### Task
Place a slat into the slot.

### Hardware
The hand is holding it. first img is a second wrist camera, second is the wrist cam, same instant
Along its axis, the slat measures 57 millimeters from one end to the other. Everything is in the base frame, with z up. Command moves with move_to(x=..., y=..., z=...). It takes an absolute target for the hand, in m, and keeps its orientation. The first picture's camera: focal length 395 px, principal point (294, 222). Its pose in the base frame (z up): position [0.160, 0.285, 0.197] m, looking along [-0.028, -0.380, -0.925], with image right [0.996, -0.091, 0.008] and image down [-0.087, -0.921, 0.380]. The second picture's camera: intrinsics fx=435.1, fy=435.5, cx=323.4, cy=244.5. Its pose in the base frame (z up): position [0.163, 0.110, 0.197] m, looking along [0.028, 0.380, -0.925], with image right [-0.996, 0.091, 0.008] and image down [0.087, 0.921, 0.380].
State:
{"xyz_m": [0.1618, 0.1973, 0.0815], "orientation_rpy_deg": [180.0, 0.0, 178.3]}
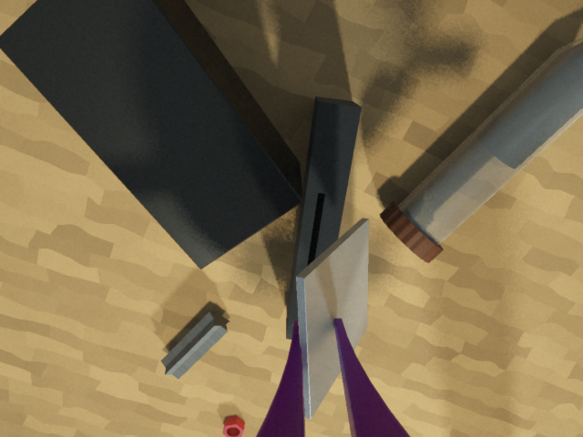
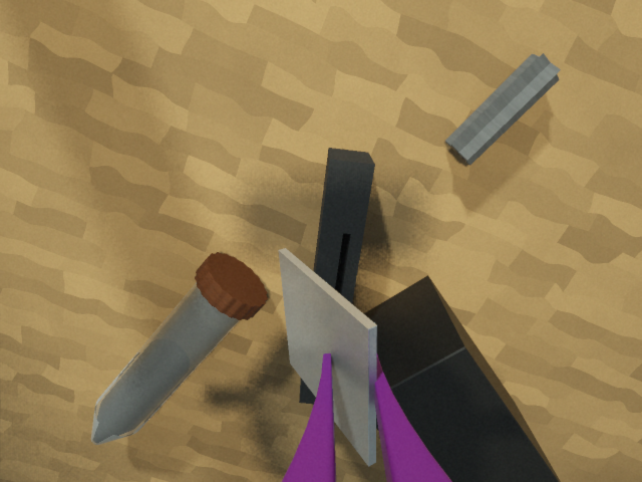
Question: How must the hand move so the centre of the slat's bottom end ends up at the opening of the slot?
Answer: move_to(x=0.1414, y=0.2027, z=0.0585)

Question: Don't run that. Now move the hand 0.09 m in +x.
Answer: move_to(x=0.2518, y=0.1973, z=0.0815)
